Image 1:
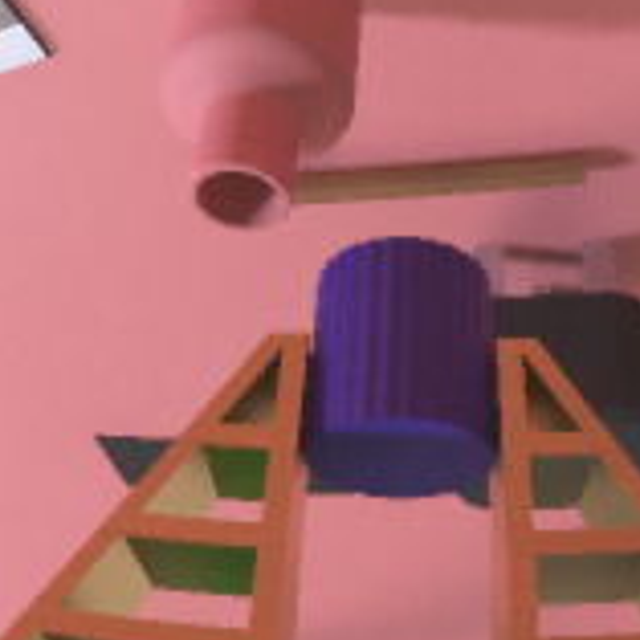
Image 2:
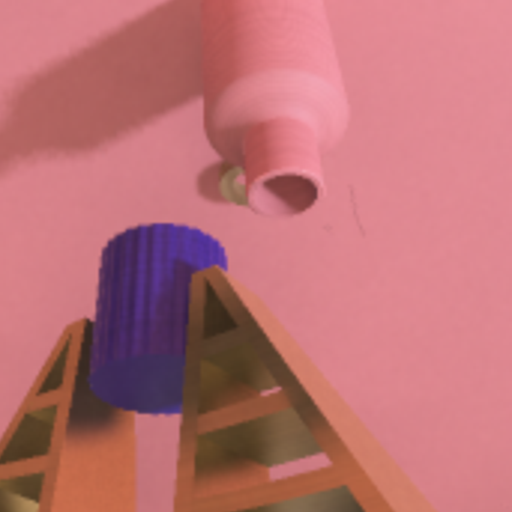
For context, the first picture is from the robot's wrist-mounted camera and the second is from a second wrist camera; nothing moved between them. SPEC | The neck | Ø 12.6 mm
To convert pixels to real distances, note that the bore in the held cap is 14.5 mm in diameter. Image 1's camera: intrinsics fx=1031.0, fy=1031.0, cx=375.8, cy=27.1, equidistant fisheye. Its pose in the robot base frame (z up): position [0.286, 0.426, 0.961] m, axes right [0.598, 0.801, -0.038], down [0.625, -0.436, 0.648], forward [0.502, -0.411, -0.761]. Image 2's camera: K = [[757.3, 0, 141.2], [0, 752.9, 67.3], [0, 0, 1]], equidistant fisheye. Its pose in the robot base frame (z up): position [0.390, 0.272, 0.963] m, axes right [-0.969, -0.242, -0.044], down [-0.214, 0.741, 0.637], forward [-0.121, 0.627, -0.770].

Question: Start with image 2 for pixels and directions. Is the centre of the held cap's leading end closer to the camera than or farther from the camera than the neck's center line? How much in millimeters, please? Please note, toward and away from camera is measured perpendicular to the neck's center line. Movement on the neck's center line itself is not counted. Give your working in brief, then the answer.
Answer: Image 2: leading end at x=164, y=261, neck at x=285, y=196
Image 1: leading end at x=404, y=288, neck at x=238, y=200
Let g be the gap along the axis, d the offset away from image 2's camera, and s the offset to the right in image 2
s ≈ -19.7 mm
In image 2 it looks 8.3 mm out along the axis: 0.76 g + 0.64 d + 0.07 s = 8.3
In image 1 it looks 7.0 mm out along the axis: 0.78 g - 0.59 d - 0.23 s = 7.0
Solving: g = 7.7 mm, d = 6.0 mm
Answer: 6.0 mm farther
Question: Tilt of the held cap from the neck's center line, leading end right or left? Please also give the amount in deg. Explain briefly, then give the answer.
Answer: Leading end at x=164, y=261
20 mm back along its center line: x=160, y=372
If it were straight, that would be at x=160, y=372
The difference has a component of 0.0 px right
At about 6.99 px/mm, that's 0.0 / 6.99 = 0.0 mm
Its tail end leans asin(0.0 / 20) = 0° that way
Answer: 0°
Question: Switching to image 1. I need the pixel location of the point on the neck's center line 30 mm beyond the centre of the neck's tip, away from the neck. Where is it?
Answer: x=202, y=426
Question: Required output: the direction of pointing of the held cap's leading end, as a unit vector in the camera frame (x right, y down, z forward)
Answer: [0.04, -0.65, 0.76]
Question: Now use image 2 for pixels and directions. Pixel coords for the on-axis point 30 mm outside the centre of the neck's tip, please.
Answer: x=302, y=362
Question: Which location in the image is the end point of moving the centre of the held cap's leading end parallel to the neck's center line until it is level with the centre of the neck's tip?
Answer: x=165, y=224
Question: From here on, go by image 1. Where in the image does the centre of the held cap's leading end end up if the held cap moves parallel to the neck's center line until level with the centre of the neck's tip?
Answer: x=405, y=236
